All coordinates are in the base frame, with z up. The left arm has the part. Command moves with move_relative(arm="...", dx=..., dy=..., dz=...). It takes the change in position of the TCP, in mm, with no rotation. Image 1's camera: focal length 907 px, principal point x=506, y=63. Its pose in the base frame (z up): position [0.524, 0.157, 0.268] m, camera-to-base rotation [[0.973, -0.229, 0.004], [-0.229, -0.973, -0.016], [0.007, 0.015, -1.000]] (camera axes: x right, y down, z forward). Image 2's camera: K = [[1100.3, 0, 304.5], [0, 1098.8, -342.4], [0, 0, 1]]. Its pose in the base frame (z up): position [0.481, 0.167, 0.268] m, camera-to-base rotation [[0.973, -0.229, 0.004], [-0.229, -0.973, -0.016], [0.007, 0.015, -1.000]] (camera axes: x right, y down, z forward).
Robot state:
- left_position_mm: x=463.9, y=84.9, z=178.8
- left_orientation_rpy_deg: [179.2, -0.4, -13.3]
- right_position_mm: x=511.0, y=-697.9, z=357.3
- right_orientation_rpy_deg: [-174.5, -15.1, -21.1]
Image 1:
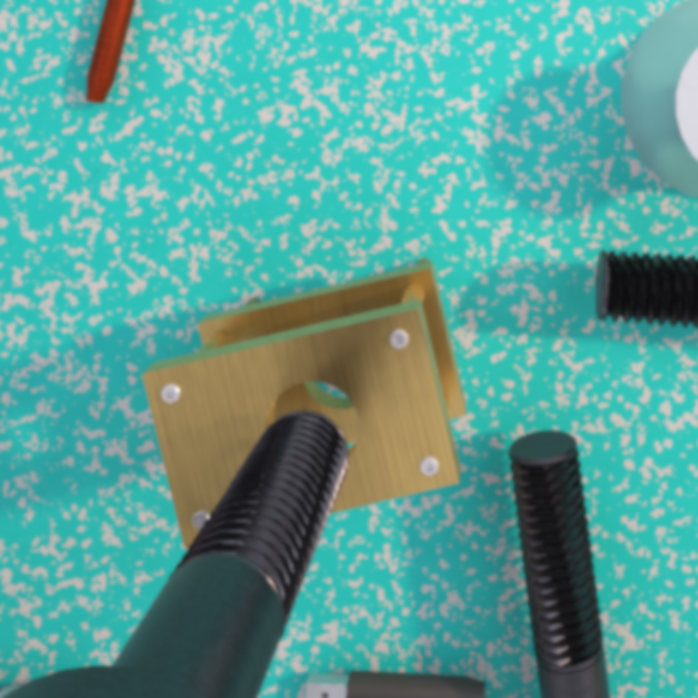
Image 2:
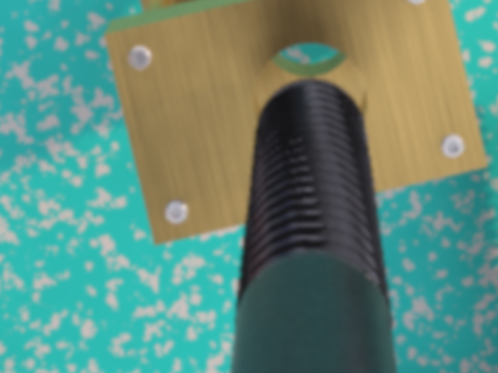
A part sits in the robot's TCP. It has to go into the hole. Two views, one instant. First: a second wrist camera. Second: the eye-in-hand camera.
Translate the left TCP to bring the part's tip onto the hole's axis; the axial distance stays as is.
move_relative(arm="left", dx=0.5, dy=2.0, dz=0.0)
